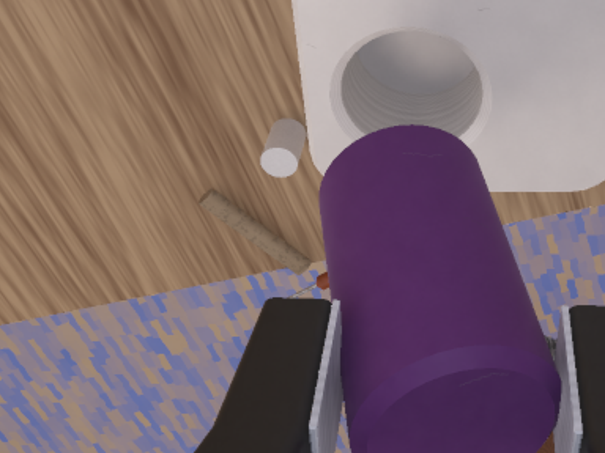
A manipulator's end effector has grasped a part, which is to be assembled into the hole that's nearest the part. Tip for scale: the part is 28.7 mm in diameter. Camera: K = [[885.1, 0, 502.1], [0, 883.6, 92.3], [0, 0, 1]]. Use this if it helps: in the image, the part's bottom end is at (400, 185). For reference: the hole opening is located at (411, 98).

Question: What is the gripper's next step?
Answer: Tilt the part's back end 13° left, pivoting on its tip. Then guide it straight in.
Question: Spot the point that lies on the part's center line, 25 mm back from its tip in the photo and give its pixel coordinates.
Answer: (425, 285)
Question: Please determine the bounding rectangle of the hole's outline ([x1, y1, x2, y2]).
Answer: [339, 36, 482, 155]
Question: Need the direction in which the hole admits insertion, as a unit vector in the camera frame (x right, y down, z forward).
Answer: [-0.02, -0.53, 0.85]
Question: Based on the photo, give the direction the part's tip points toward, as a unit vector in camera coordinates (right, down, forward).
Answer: [-0.25, -0.53, 0.81]
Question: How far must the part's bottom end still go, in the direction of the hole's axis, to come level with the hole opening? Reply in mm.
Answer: 29.1 mm
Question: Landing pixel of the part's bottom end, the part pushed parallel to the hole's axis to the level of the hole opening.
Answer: (411, 97)
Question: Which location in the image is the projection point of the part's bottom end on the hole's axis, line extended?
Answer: (400, 186)
